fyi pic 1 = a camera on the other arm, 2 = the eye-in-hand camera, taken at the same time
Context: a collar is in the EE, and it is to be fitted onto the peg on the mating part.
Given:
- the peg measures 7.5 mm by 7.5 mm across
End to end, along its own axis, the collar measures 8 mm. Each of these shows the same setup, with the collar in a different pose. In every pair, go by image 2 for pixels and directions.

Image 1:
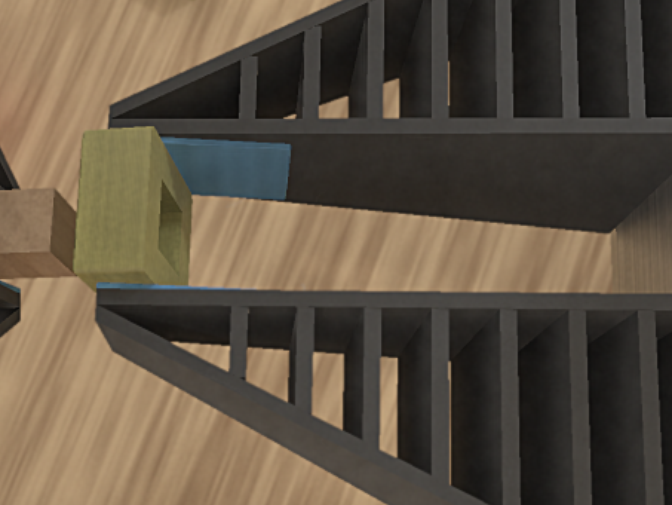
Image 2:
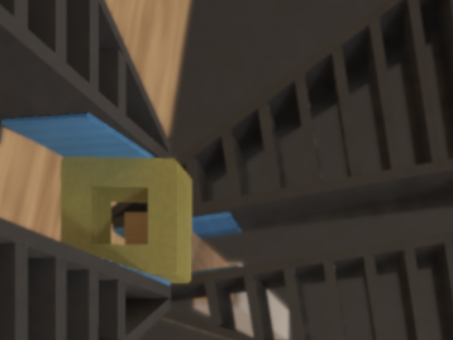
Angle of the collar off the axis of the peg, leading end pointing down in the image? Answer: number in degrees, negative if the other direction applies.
0

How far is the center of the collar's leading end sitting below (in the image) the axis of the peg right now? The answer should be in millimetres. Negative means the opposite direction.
0.0

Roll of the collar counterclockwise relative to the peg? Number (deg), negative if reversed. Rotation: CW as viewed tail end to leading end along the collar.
0

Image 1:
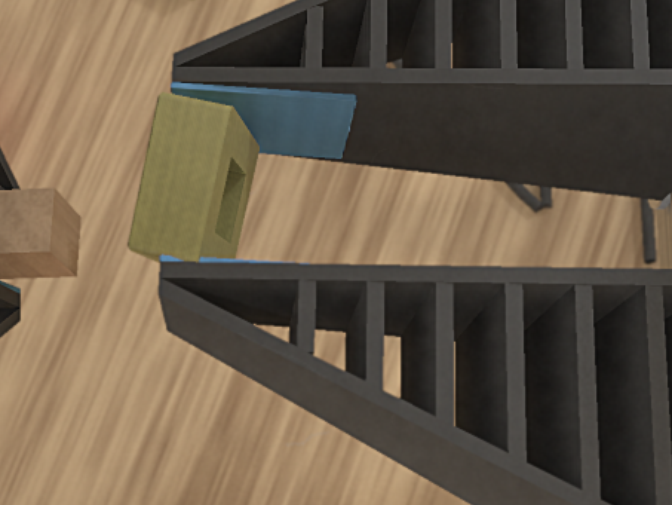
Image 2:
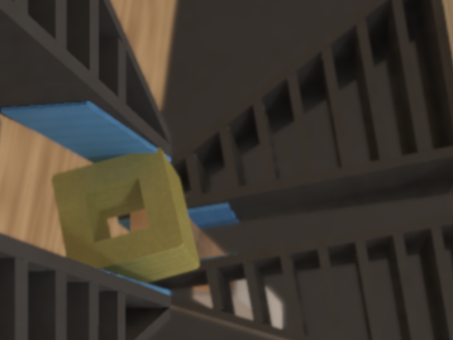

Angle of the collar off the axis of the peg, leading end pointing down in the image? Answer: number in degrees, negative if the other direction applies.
14

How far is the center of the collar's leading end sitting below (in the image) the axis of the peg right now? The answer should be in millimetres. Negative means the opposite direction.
4.3

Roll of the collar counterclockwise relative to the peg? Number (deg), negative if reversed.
15

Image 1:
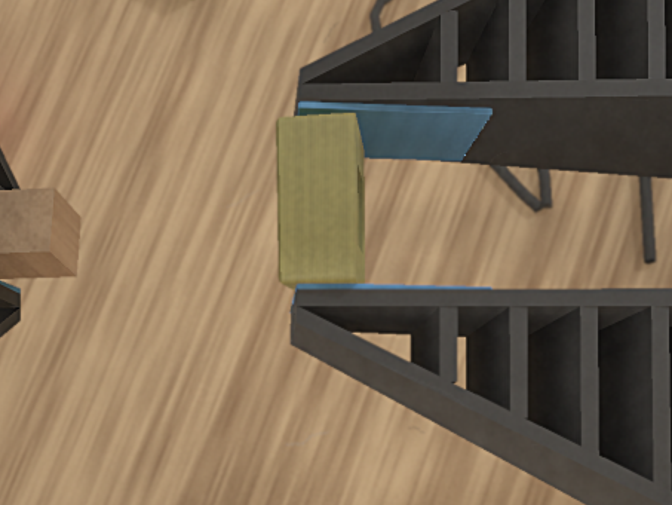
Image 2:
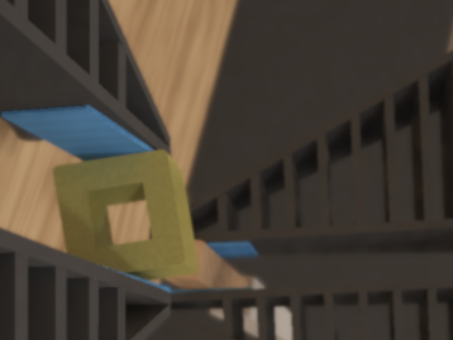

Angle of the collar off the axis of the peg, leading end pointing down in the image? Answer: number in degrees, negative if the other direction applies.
0

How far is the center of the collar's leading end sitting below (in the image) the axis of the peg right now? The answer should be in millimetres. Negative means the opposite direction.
0.8

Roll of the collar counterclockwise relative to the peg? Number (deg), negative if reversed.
16

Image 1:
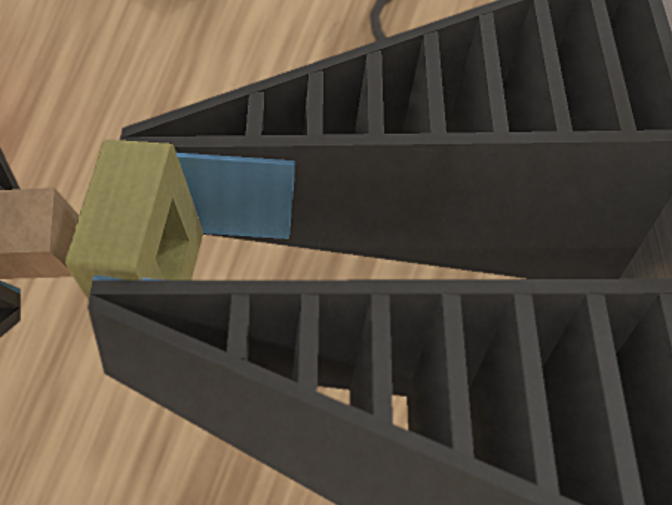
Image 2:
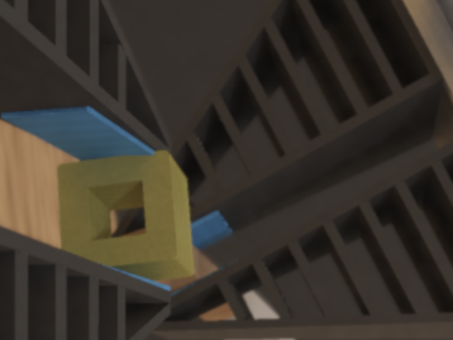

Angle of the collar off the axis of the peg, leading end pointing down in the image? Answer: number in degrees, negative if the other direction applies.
7

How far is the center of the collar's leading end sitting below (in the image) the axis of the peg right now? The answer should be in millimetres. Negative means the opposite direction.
-1.4

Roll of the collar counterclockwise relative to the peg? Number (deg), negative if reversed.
-12
